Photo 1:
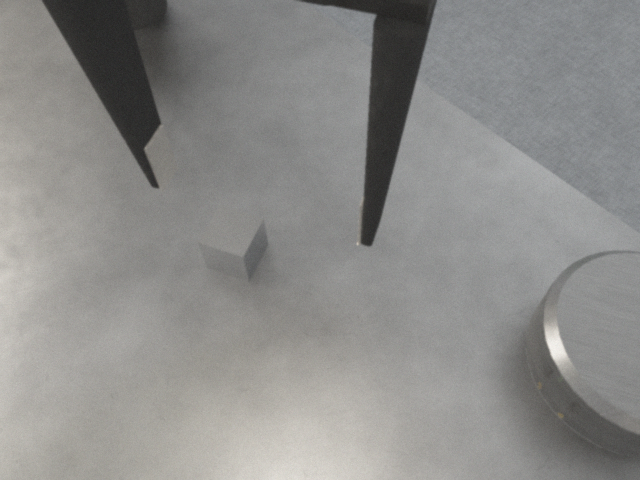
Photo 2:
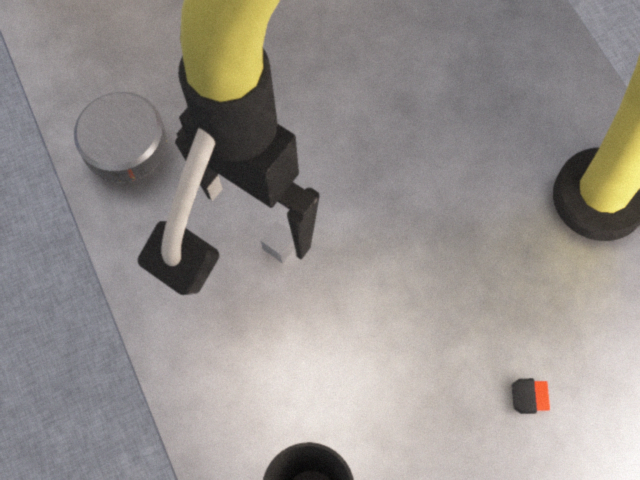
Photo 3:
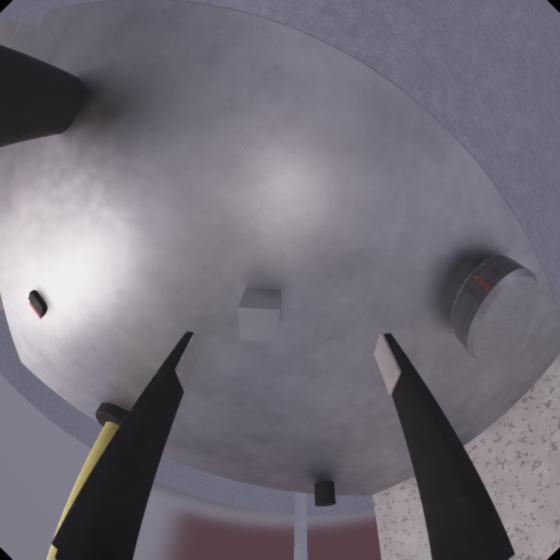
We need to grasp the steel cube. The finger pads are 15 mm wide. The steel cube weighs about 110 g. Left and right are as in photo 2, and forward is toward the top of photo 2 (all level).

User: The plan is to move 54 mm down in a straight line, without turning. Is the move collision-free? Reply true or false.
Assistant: false
